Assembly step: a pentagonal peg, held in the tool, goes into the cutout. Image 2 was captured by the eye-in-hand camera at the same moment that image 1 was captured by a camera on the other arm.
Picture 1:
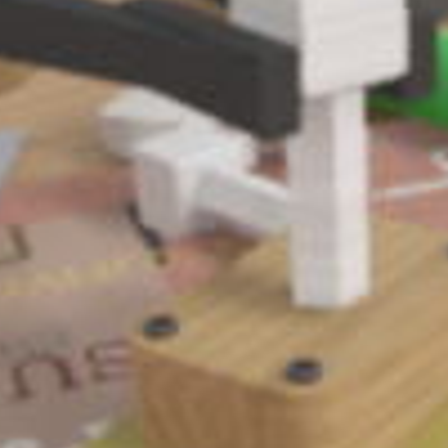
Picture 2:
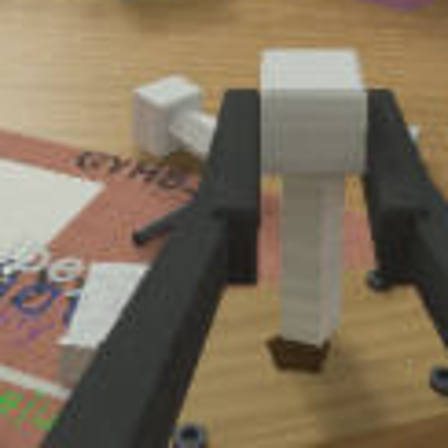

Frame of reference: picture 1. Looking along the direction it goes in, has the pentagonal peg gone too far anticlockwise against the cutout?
No
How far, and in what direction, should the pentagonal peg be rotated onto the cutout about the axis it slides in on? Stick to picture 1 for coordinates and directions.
18 degrees counterclockwise
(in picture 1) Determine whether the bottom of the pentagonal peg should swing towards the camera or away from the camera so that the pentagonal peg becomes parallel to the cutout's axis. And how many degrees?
Away, 2°
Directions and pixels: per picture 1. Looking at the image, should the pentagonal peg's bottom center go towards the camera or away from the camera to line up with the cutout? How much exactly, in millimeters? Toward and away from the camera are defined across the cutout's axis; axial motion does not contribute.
Away, 4.4 mm
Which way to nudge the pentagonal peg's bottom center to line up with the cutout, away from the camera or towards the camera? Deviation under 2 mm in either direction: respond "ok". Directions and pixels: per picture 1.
Away
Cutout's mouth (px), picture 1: (321, 294)
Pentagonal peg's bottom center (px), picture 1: (327, 291)
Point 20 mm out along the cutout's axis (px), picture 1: (313, 176)
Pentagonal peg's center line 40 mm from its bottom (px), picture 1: (317, 36)
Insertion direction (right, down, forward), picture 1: [0.05, 0.86, 0.52]
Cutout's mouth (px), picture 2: (298, 350)
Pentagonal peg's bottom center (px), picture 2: (307, 321)
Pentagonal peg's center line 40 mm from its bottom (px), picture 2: (310, 121)
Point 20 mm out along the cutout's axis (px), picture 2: (304, 250)
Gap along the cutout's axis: 2.5 mm
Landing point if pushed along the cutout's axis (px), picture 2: (306, 334)
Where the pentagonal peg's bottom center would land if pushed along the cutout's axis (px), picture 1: (328, 306)
